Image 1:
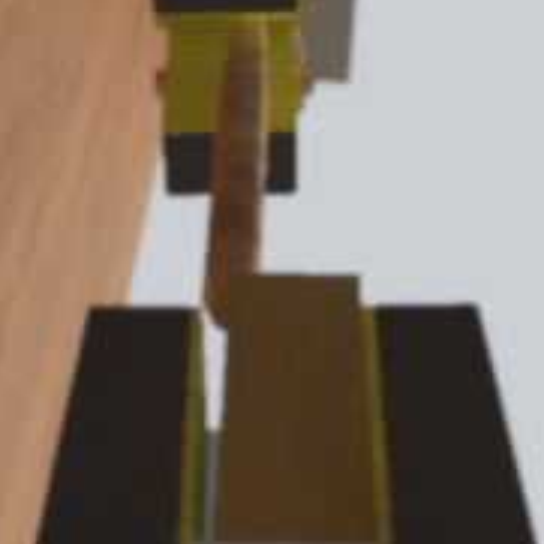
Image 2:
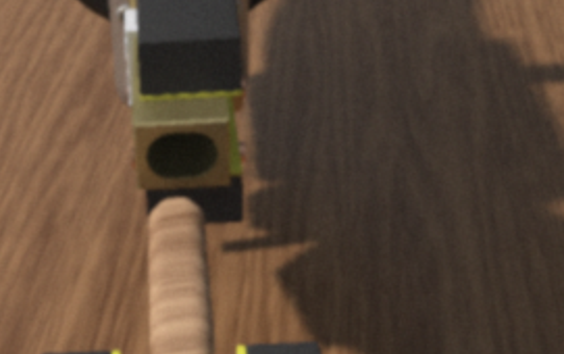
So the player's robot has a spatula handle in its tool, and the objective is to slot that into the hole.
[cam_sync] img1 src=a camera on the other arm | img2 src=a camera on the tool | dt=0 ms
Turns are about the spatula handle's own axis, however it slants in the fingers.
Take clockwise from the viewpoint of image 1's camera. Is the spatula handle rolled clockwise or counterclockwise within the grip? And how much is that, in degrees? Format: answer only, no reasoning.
6° clockwise
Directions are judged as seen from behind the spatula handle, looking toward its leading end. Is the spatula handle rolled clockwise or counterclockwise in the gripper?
Counterclockwise
